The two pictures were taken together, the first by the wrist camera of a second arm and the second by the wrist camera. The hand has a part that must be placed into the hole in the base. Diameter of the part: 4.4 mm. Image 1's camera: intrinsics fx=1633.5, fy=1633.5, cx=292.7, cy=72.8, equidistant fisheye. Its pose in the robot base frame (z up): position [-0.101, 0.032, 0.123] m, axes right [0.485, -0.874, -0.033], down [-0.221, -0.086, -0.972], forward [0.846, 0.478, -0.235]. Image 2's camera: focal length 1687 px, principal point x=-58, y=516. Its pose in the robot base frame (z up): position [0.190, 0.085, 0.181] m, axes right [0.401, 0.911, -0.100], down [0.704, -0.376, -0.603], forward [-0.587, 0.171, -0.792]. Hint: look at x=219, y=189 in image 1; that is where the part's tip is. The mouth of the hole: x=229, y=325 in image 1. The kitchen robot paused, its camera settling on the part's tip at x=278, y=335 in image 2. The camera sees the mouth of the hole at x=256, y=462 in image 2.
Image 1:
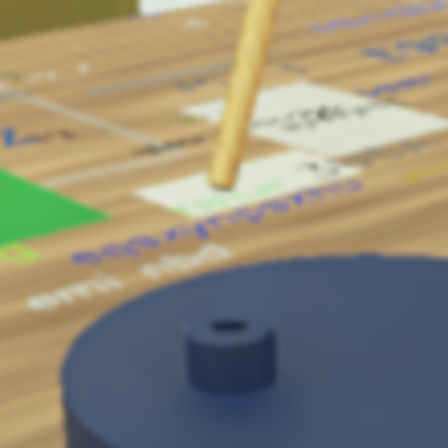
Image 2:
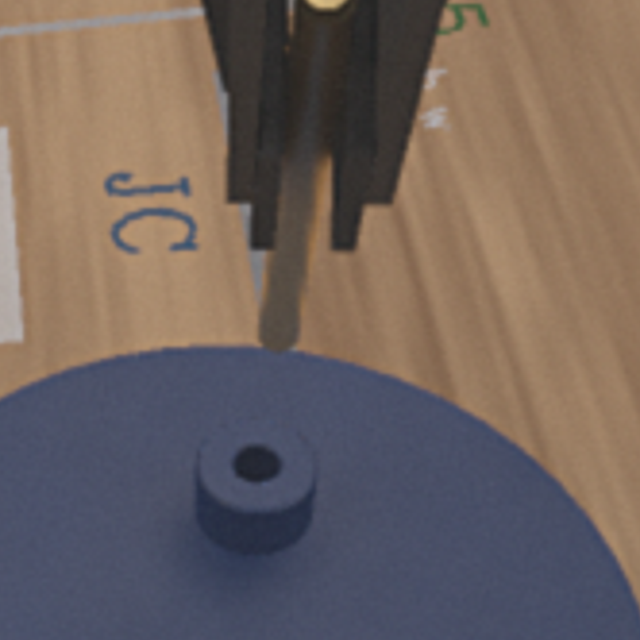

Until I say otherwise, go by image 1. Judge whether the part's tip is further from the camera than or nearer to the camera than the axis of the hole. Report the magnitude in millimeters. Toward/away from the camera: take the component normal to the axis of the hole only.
Further, 1.1 mm

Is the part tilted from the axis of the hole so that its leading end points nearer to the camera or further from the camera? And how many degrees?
Nearer, 9°

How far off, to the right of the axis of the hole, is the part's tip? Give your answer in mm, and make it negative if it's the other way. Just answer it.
-0.5

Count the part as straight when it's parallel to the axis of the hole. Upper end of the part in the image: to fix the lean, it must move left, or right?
left

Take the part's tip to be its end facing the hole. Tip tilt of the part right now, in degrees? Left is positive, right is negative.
+16°

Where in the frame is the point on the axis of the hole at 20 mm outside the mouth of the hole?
x=223, y=196

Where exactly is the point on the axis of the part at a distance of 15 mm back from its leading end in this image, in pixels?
x=243, y=88

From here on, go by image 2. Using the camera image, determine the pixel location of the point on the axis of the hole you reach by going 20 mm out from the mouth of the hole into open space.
x=266, y=340

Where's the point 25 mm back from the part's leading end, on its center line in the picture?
x=294, y=215

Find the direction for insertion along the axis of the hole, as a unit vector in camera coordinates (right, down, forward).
[0.10, 0.60, 0.79]

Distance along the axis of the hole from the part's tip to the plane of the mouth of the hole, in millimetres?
20.9 mm

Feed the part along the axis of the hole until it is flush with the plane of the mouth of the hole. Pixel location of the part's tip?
x=267, y=463

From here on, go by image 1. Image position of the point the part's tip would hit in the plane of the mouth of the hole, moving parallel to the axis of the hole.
x=226, y=322

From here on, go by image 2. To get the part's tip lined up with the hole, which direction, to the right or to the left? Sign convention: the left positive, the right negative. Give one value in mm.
+1.2

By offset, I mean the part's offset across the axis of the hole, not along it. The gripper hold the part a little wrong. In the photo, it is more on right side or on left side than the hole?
Right side
